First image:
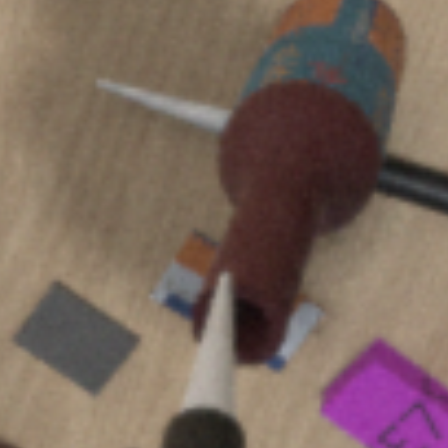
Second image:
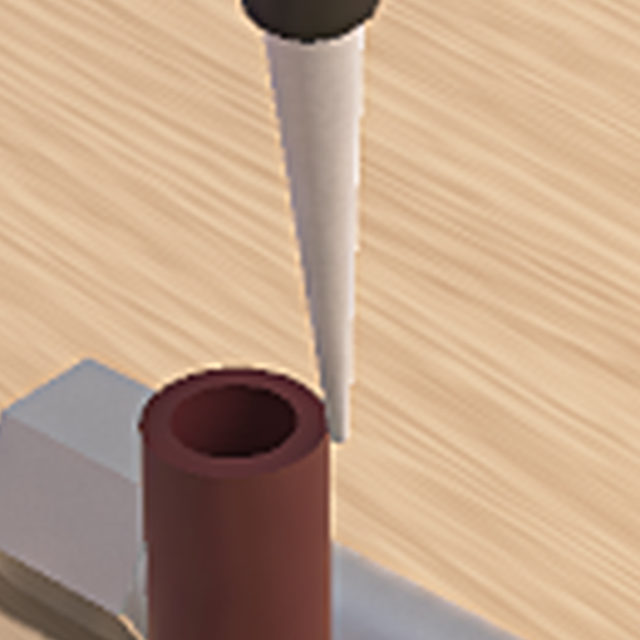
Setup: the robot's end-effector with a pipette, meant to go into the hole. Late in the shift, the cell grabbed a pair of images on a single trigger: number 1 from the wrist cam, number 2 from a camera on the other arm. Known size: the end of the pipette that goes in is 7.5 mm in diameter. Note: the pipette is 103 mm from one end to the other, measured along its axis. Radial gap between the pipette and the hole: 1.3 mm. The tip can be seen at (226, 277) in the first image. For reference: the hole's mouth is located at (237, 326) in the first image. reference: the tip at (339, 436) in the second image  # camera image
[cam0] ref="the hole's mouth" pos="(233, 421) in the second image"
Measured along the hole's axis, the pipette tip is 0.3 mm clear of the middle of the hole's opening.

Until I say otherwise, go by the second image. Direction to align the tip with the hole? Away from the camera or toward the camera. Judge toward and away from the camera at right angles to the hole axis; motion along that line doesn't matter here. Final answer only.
Away
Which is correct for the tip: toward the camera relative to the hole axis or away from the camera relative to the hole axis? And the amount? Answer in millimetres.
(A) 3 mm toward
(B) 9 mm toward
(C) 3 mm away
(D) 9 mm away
A
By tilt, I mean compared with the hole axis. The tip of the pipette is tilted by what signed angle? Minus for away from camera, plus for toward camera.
-8°
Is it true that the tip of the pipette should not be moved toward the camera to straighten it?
No
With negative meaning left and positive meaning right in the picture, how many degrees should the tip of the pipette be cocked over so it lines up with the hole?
-2°
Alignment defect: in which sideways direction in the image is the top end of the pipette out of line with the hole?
Left
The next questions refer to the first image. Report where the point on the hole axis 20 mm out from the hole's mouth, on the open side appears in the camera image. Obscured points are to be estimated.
(210, 401)
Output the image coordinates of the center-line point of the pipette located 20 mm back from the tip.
(217, 345)
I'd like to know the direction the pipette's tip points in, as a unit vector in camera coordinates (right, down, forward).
[0.10, -0.45, 0.89]
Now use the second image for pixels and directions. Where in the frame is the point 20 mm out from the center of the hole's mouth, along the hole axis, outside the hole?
(226, 201)
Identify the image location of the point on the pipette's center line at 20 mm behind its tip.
(326, 239)
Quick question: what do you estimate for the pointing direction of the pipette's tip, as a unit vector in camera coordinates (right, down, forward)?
[0.06, 0.82, 0.57]
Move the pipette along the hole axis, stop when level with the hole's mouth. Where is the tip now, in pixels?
(339, 439)
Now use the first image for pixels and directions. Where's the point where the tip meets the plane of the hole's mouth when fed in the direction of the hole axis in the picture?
(226, 276)
